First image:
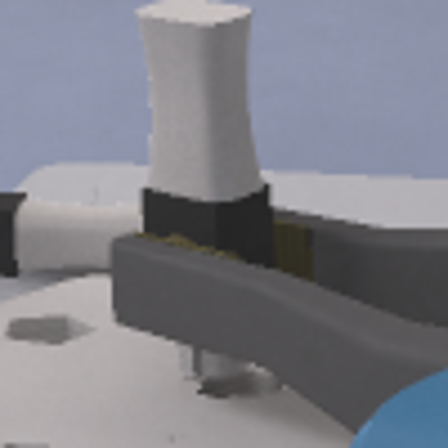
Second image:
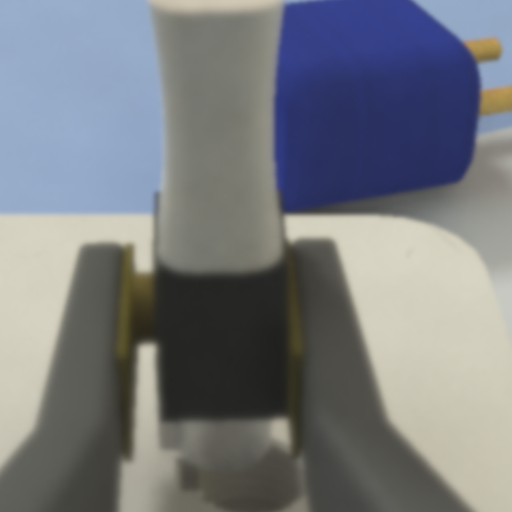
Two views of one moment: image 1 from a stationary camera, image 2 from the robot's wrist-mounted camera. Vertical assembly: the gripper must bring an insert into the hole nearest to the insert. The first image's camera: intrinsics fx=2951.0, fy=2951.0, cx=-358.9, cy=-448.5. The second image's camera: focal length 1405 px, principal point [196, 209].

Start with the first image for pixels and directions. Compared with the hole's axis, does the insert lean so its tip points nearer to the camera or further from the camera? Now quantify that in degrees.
Further, 1.6°

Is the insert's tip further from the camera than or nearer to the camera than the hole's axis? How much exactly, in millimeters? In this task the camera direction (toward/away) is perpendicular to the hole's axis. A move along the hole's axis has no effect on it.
Nearer, 0.8 mm

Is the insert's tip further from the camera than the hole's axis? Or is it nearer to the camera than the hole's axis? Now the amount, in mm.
Nearer, 0.8 mm

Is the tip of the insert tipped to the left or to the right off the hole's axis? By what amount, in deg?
Right, 0.8°

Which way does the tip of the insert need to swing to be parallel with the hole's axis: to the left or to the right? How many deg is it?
Left, 0.8°
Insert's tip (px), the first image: [217, 366]
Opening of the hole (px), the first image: [243, 381]
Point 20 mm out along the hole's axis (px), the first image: [235, 240]
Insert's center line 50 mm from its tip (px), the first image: [193, 14]
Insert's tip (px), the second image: [223, 441]
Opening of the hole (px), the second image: [250, 473]
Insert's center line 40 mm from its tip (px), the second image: [216, 87]
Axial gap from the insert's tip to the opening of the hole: 2.5 mm
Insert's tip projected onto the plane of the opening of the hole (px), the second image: [222, 459]
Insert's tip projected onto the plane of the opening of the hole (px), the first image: [218, 383]
